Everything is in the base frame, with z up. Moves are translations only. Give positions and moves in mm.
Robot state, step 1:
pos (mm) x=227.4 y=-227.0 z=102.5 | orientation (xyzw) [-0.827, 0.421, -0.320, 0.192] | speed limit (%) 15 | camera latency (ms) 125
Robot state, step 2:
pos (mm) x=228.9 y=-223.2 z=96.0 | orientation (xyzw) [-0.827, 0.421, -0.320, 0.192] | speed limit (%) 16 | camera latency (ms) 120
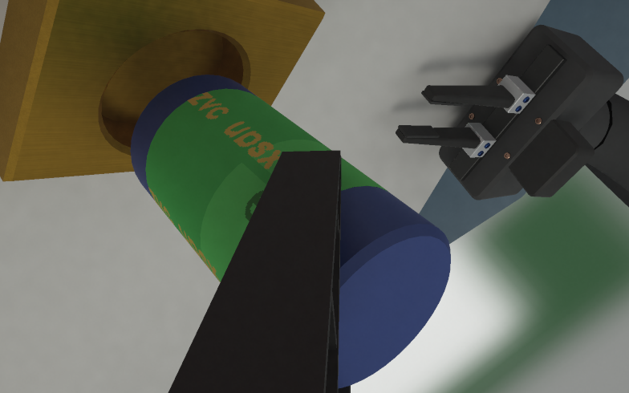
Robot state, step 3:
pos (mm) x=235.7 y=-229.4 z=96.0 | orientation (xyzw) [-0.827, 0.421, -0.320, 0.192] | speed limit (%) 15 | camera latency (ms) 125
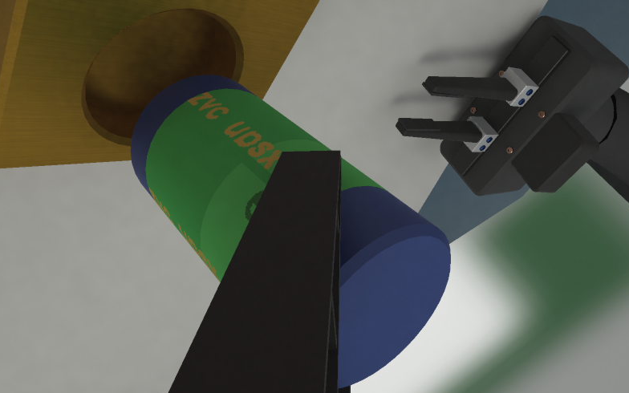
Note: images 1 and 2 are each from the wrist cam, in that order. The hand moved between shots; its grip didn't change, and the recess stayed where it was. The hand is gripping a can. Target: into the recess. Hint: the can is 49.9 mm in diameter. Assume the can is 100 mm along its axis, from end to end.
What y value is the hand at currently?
-229.4 mm
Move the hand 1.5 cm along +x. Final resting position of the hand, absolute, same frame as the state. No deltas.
x=250.7 y=-229.4 z=96.0
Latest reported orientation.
[-0.827, 0.421, -0.320, 0.192]
